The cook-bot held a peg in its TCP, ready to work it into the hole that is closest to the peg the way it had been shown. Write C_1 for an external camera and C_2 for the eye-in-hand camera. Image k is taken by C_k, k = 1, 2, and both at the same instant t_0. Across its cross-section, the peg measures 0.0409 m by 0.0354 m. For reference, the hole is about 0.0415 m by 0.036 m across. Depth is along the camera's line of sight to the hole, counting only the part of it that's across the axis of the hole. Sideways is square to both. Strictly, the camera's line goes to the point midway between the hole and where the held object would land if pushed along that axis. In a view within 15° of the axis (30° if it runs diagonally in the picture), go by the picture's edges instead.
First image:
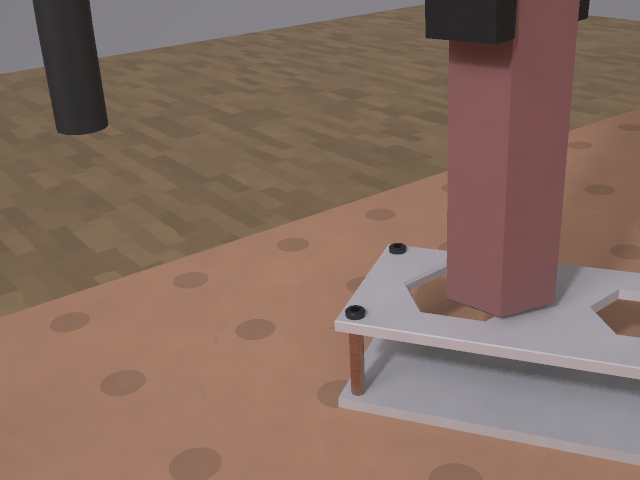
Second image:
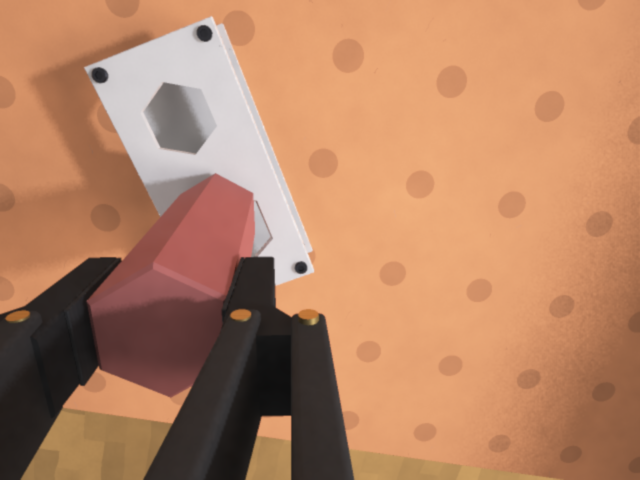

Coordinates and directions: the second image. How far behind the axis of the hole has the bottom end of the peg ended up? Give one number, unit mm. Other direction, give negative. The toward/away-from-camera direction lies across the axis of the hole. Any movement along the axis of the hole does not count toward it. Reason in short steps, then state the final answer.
The second image: leading end at (218, 212), hole at (230, 232)
The first image: leading end at (499, 287), hole at (463, 290)
Let g be the gap along the axis, d the offset away from the second image's camera, and s the offset to the right in the second image
s ≈ -9.5 mm
In the second image it looks -6.7 mm out along the axis: 0.35 g + 0.93 d + 0.05 s = -6.7
In the first image it looks 1.2 mm out along the axis: 0.88 g + 0.41 d - 0.25 s = 1.2
Solving: g = 2.2 mm, d = -7.5 mm
So: -7.5

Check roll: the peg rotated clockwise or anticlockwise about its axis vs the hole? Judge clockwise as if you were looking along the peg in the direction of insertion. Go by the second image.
clockwise

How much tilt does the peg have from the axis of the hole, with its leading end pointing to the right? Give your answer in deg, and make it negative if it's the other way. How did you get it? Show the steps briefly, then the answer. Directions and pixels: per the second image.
Leading end at (218, 212)
50 mm back along its center line: (202, 247)
If it were straight, that would be at (198, 249)
The difference has a component of 3.0 px to the right
At about 2.58 px/mm, that's 3.0 / 2.58 = 1.2 mm
Its tail end leans asin(1.2 / 50) = 1° that way, so its leading end points to the left
So: -1

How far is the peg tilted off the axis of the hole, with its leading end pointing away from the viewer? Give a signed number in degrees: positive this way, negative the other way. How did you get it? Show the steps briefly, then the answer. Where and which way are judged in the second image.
If it were straight, the peg would be seen about 19° from end-on
It's seen about 18° from end-on
Its tail end leans 19 - 18 = 1° toward the viewer, so its leading end points away from the viewer
So: 1
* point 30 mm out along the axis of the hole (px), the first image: (466, 211)
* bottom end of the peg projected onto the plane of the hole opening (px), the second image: (219, 211)
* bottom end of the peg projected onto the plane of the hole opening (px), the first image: (499, 293)

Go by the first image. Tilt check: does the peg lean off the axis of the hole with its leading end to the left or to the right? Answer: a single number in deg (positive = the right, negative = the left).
0

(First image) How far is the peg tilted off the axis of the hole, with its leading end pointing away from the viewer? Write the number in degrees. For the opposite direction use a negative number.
2

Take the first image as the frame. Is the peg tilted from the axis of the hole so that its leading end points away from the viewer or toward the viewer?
away
